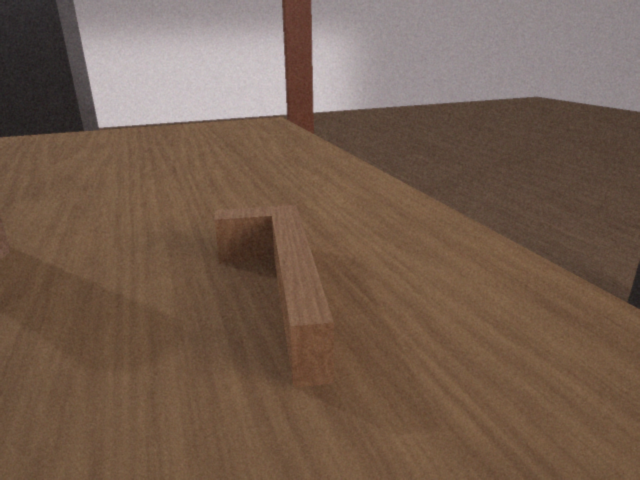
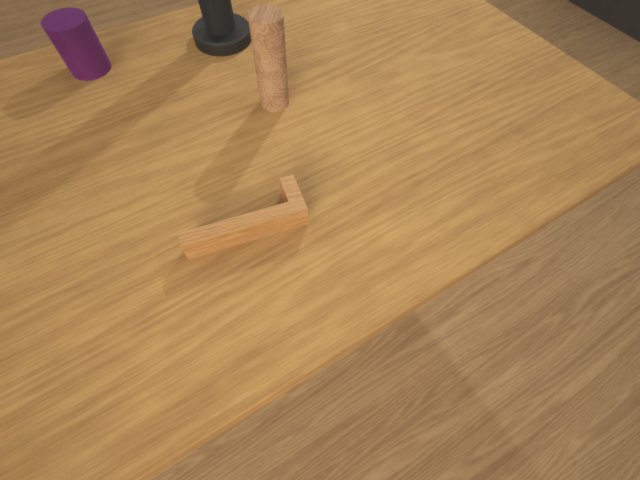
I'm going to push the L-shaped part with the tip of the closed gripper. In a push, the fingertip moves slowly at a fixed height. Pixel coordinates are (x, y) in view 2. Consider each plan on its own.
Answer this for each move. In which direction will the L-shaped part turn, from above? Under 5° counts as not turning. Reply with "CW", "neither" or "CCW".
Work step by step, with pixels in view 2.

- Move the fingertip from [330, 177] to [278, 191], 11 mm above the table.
Center of mass: [255, 221]
Looking along the push, its line passes 33 mm right of the center of mass.
Pushing on the right turns it counterclockwise.
Answer: CCW

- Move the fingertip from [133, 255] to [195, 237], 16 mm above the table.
Center of mass: [255, 221]
Looking along the push, its line passes 1 mm left of the center of mass.
That leaves almost no lever to turn it.
Answer: neither

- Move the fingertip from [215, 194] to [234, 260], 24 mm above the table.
Center of mass: [255, 221]
Looking along the push, its line passes 32 mm right of the center of mass.
Pushing on the right turns it counterclockwise.
Answer: CCW
